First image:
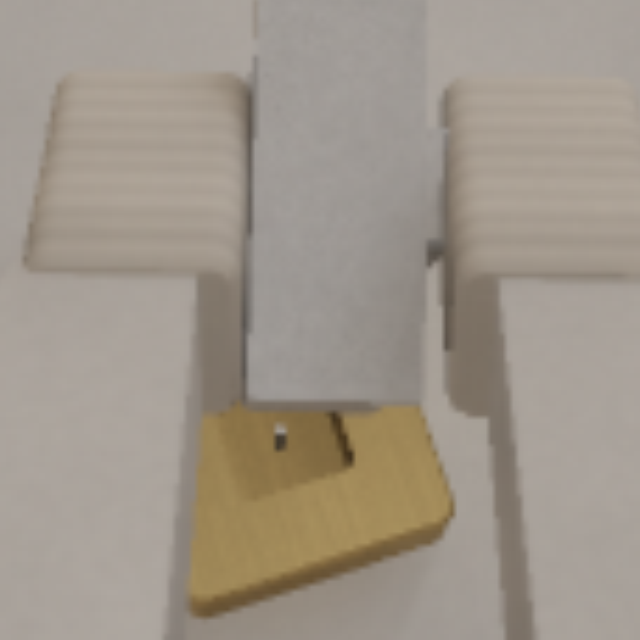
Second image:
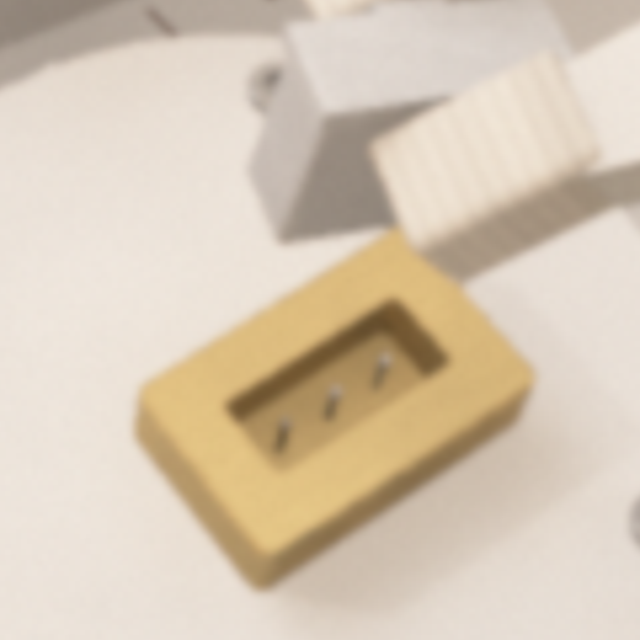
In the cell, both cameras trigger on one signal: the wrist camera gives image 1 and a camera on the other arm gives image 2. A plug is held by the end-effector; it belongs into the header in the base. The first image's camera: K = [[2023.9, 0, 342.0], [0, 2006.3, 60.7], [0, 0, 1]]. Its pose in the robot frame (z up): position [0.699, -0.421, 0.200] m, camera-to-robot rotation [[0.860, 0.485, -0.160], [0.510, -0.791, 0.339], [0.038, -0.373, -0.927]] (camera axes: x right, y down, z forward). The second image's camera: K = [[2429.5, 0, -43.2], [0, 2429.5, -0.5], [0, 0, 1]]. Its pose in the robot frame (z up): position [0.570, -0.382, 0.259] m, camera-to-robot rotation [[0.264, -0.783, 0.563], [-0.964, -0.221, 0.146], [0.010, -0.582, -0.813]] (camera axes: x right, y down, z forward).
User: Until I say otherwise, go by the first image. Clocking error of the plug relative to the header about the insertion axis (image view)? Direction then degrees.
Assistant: CW 19.0 deg
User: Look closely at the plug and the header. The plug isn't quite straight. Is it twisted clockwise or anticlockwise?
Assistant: clockwise
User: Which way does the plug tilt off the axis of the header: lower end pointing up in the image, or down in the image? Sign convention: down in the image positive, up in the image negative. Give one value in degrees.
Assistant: -7.9
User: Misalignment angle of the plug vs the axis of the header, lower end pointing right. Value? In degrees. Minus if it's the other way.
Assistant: -2.5
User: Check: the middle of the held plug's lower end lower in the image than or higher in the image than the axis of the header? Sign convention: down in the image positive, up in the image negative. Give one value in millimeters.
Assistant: 0.2
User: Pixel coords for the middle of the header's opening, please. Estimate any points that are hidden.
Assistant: (255, 350)
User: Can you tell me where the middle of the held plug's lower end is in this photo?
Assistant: (314, 239)
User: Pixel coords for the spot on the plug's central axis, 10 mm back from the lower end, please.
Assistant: (326, 212)
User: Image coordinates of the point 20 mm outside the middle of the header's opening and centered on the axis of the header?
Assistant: (255, 276)
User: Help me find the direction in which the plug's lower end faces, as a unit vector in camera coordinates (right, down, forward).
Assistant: [-0.08, 0.24, 0.97]
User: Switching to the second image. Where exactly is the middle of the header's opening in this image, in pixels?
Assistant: (338, 383)
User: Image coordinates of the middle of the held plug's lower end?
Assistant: (373, 189)
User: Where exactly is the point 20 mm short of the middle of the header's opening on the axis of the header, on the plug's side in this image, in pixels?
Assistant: (370, 279)
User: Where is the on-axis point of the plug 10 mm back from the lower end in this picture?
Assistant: (404, 118)
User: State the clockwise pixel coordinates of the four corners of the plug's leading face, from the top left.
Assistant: (242, 166), (465, 133), (503, 212), (276, 248)
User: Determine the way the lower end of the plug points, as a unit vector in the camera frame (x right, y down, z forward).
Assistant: [-0.13, 0.64, 0.76]
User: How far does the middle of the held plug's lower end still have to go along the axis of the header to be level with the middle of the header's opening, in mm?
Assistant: 29.2 mm
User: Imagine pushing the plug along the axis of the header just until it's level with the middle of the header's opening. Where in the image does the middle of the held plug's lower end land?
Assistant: (327, 349)
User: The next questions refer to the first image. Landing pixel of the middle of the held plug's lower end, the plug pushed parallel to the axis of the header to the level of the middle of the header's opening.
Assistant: (304, 353)
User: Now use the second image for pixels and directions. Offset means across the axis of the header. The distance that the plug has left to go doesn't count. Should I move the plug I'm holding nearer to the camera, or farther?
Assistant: I should move it nearer.
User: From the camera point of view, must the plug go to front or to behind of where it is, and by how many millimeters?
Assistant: To front, 3.1 mm
